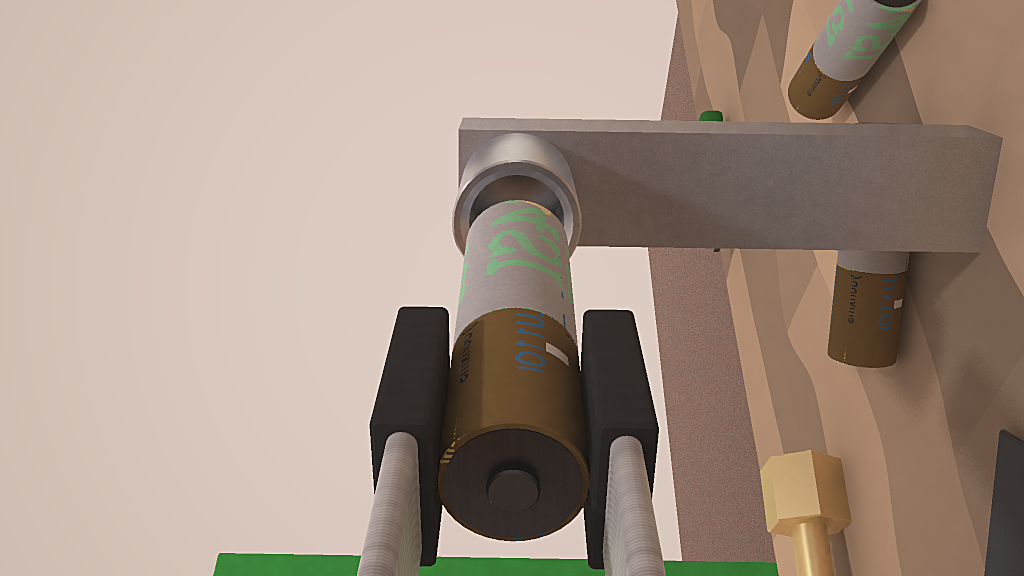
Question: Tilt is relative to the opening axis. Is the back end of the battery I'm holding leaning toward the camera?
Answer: No.
